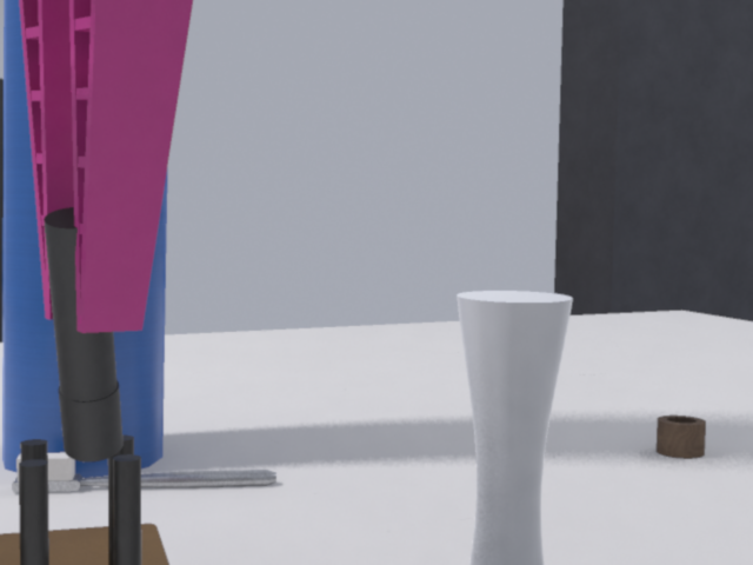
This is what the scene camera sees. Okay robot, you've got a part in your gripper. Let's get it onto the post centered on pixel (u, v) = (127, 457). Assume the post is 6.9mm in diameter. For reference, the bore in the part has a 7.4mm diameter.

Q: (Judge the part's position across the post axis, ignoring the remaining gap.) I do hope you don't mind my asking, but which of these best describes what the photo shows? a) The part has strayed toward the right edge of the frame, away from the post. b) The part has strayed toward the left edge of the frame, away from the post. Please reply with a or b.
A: b
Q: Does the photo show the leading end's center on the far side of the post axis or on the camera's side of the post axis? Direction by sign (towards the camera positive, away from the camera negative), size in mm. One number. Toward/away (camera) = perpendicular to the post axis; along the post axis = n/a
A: 4.9
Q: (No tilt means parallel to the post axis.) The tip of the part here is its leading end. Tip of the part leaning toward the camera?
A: No
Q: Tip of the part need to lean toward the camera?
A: Yes
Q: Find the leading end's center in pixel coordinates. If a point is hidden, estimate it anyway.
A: (93, 446)
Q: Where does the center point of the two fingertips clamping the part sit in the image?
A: (92, 323)
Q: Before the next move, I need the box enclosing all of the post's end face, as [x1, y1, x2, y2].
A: [112, 454, 141, 461]
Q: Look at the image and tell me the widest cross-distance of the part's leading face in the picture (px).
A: 59 px
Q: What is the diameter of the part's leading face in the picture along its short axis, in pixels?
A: 31 px
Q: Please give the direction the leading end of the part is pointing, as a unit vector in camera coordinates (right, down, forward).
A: [-0.03, 0.91, 0.42]
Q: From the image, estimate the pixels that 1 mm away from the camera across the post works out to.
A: 1.0
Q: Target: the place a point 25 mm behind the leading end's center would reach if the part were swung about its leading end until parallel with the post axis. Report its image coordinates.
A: (93, 343)
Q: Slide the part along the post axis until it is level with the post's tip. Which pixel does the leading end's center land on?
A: (93, 464)
